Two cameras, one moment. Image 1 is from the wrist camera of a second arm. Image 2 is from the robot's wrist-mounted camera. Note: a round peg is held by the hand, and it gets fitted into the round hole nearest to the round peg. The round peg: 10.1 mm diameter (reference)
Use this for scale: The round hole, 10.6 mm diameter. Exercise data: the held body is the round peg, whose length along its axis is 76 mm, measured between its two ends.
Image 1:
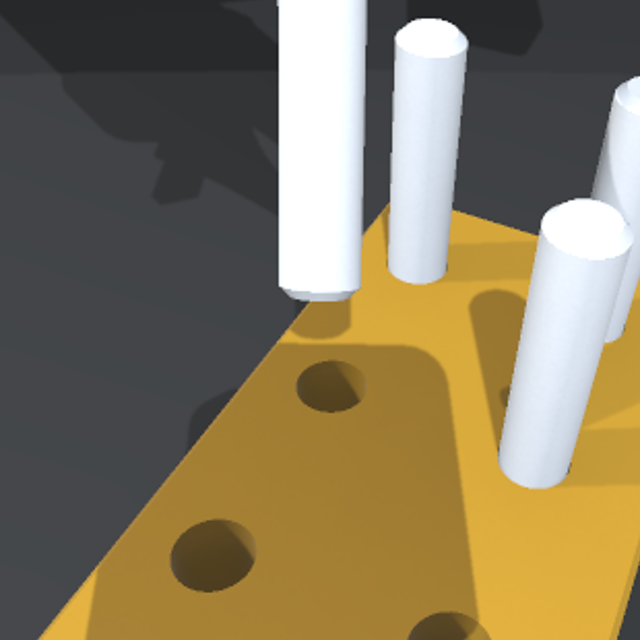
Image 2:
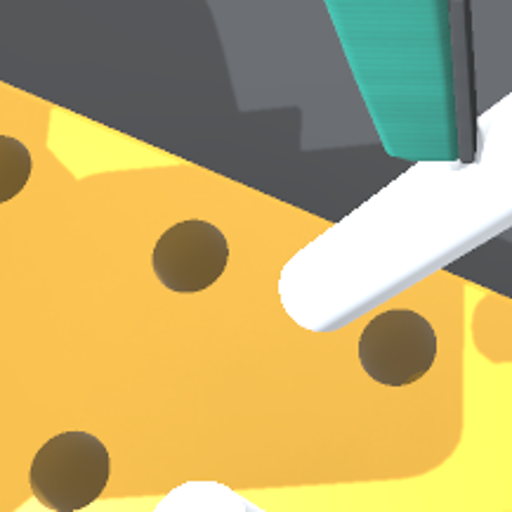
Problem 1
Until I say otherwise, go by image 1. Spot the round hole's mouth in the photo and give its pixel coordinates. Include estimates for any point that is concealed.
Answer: (331, 385)
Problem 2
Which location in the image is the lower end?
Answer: (320, 296)
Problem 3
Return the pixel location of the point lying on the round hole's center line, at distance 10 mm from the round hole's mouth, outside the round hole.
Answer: (330, 337)
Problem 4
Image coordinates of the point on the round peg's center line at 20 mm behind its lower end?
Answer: (321, 131)
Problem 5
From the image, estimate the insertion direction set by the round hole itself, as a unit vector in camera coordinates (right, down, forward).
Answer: [-0.09, 0.69, 0.72]
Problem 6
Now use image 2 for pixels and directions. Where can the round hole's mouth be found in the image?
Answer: (397, 347)
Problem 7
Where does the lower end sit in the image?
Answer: (316, 292)
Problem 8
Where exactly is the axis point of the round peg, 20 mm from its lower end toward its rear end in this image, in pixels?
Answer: (384, 246)
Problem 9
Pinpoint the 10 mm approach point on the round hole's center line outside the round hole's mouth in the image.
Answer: (386, 327)
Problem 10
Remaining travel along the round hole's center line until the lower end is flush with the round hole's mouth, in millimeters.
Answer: 23.3 mm
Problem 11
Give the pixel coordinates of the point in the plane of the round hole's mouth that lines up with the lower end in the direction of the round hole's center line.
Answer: (350, 342)
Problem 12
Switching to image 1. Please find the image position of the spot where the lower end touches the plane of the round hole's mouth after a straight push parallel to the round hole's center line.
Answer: (324, 418)
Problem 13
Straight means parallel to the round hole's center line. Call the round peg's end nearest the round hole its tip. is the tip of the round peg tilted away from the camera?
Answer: no
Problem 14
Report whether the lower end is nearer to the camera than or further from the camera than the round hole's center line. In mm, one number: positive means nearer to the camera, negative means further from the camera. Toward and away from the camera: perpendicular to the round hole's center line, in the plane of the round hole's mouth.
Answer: 6.3
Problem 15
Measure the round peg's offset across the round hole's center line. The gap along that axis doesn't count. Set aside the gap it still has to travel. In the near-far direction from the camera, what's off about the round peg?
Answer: It's too near the camera.
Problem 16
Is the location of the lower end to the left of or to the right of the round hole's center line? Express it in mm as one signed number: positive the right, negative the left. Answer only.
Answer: -1.2
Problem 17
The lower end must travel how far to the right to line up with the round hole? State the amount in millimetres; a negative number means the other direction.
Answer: 1.2
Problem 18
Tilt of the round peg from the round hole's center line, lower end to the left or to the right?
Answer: left
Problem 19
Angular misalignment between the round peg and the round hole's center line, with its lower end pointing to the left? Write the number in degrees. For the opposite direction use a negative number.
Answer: 2
